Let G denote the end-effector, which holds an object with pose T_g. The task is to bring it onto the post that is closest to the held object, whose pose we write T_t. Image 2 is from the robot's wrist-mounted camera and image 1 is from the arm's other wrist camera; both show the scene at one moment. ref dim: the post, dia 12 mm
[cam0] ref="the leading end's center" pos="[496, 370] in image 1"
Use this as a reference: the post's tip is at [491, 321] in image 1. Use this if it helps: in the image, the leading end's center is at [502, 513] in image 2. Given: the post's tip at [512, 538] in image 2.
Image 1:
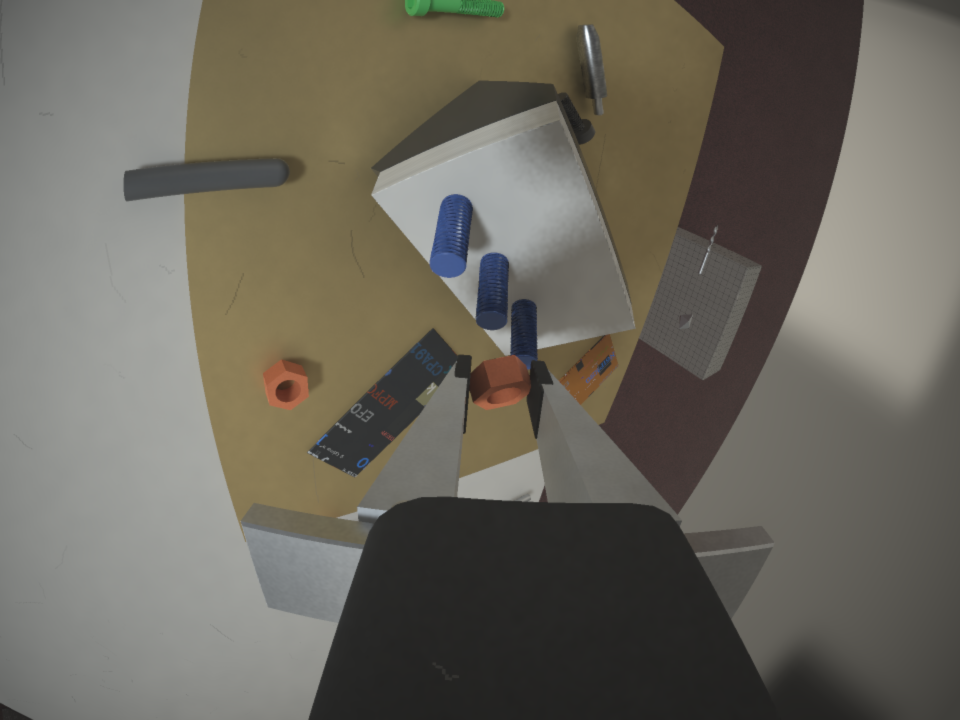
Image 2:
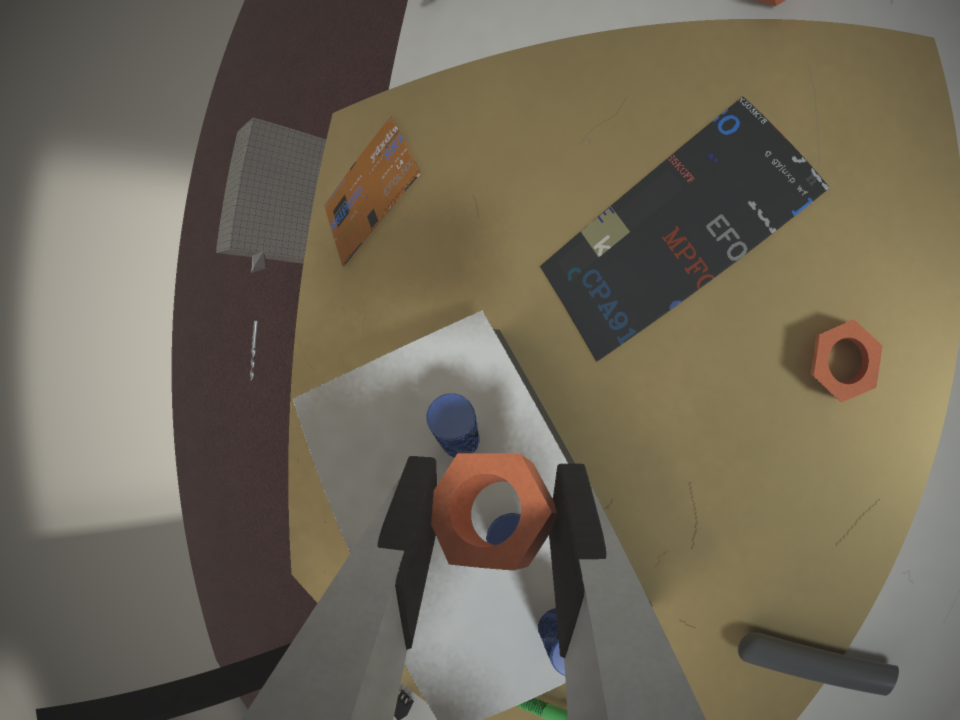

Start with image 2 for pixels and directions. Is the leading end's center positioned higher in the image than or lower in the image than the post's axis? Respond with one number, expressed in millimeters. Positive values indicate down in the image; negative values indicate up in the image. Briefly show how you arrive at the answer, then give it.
Leading end at [502, 513], post at [512, 538]
Gap along the axis ≈ 17.3 mm
Pushed straight on, it lands at [500, 515]
Its miss has a component of 24.0 px up in the image
Scale that way ≈ 4.36 px/mm
Offset = 24.0 / 4.36 = 5.5 mm
So: -5.5
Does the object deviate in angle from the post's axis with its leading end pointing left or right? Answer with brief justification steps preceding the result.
Leading end at [502, 513]
10 mm back along its center line: [484, 510]
If it were straight, that would be at [503, 512]
The difference has a component of 18.8 px left
At about 6.15 px/mm, that's 18.8 / 6.15 = 3.1 mm
Its back end leans asin(3.1 / 10) = 18° that way, so its leading end points right
So: right
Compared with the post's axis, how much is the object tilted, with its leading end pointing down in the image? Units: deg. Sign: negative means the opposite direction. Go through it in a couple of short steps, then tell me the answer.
Leading end at [502, 513]
10 mm back along its center line: [484, 510]
If it were straight, that would be at [503, 512]
The difference has a component of 2.6 px up in the image
At about 6.01 px/mm, that's 2.6 / 6.01 = 0.4 mm
Its back end leans asin(0.4 / 10) = 2° that way, so its leading end points down in the image
So: 2
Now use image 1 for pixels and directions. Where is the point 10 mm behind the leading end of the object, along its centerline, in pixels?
[503, 395]
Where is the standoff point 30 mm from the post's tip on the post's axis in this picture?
[487, 395]
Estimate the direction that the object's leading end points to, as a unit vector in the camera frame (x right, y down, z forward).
[-0.25, -0.84, 0.48]
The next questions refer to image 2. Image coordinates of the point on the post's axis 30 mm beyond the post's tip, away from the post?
[521, 546]
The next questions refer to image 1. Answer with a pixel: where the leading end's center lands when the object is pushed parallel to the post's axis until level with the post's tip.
[498, 330]
